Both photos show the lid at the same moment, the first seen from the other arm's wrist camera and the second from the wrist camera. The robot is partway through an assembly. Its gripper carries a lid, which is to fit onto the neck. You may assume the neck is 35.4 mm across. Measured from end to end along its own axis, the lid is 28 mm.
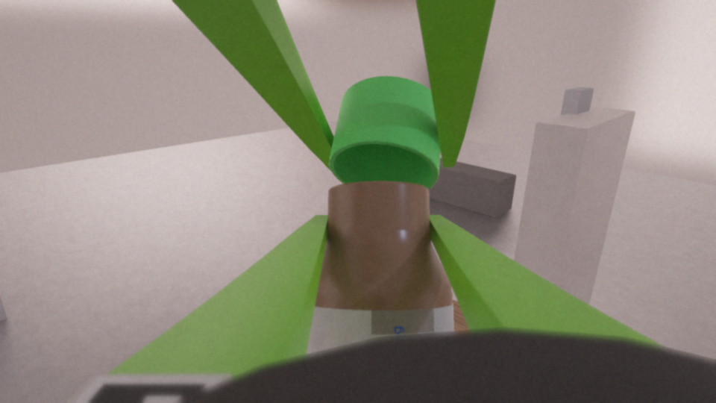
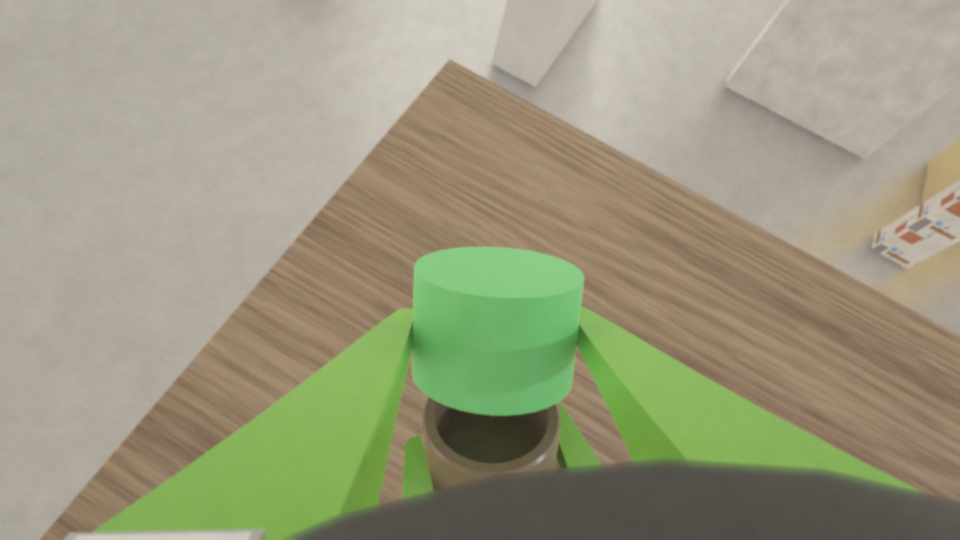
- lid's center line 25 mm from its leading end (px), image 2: [498, 280]
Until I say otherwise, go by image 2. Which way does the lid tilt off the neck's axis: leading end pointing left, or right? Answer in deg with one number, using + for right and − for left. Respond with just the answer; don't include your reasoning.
-2
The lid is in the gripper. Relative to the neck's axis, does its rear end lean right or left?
right
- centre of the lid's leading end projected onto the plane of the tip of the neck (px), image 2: [491, 393]
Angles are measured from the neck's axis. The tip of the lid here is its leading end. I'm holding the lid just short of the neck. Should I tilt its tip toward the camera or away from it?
Away from the camera.
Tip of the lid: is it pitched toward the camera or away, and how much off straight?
Toward, 20°
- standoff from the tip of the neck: 8 mm
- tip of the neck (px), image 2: [491, 413]
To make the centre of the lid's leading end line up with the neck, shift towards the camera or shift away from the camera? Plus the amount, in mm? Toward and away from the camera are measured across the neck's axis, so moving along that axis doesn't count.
towards, 7 mm
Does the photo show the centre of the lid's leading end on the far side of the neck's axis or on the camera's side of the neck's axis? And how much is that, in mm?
far side, 7 mm
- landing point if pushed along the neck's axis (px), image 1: [383, 192]
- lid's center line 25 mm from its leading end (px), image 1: [390, 117]
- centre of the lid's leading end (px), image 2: [491, 373]
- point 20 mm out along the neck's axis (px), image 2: [493, 358]
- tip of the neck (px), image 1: [378, 189]
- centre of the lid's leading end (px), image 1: [382, 172]
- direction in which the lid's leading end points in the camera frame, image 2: [-0.06, 0.95, 0.30]
